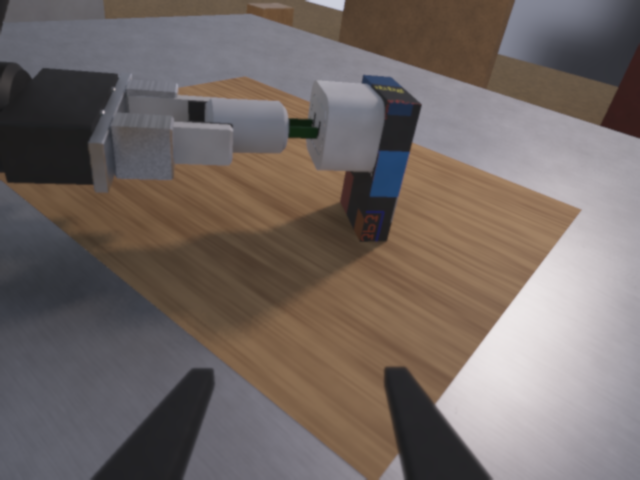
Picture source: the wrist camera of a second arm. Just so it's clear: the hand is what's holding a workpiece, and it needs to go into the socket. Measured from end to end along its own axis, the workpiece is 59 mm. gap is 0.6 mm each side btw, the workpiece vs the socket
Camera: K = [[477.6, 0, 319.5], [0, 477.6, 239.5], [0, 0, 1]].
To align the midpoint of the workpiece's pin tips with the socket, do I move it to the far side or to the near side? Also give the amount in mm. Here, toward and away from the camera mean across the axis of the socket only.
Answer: Hard to tell from this view: somewhere between 5.0 mm to the near side and 6.0 mm to the far side. I'd look again from closer, or from another side.
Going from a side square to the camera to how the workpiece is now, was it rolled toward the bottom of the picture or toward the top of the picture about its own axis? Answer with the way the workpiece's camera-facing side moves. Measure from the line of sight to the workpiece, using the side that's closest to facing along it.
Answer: down
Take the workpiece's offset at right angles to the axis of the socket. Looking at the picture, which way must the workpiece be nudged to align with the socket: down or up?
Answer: Up
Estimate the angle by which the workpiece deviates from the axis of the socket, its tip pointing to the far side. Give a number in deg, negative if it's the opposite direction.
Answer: 2.2
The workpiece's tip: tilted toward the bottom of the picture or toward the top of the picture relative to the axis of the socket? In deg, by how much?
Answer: 0.9° up
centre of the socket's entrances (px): (316, 124)
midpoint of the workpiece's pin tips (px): (315, 128)
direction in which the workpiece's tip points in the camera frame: [0.96, -0.04, 0.29]
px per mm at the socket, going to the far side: 0.4
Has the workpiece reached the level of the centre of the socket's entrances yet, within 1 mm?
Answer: yes
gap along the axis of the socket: 0.4 mm
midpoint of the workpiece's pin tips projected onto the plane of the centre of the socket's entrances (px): (316, 128)
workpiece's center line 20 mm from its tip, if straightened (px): (280, 127)
